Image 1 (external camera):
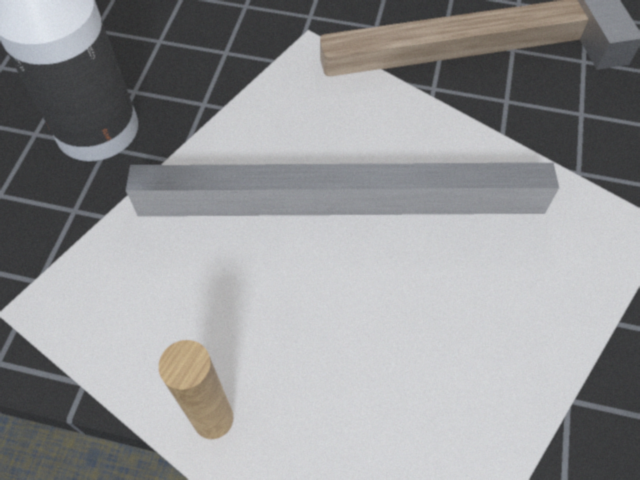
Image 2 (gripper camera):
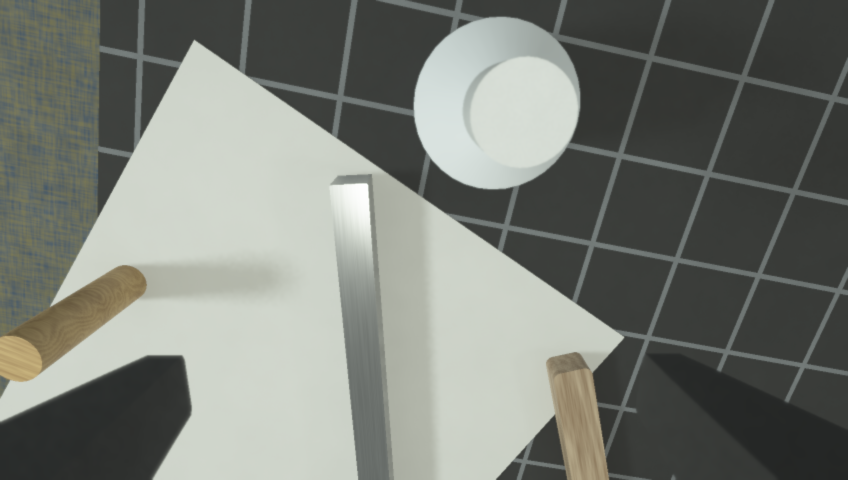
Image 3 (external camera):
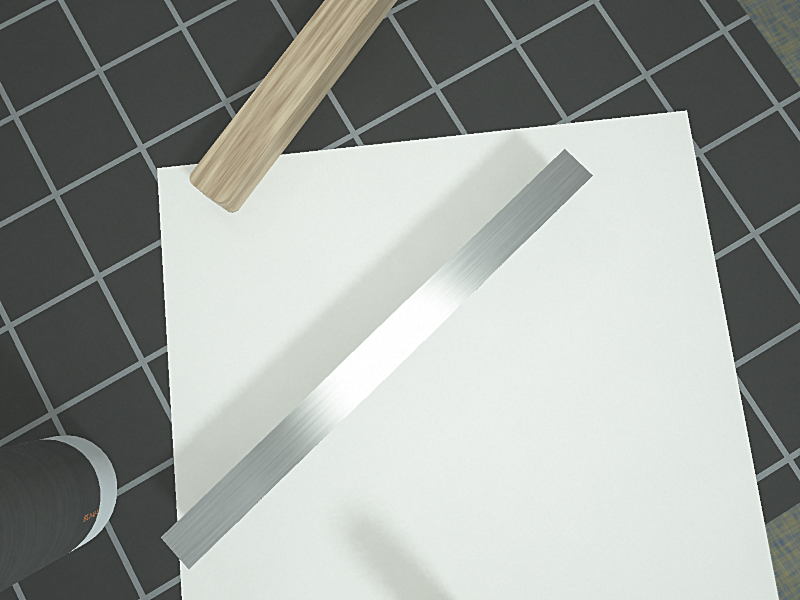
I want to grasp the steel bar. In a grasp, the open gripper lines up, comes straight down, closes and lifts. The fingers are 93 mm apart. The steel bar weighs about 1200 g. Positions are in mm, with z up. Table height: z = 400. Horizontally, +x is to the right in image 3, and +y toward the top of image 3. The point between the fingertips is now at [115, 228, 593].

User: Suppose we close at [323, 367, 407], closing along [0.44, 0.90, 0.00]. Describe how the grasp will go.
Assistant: It slips out as the fingers close.
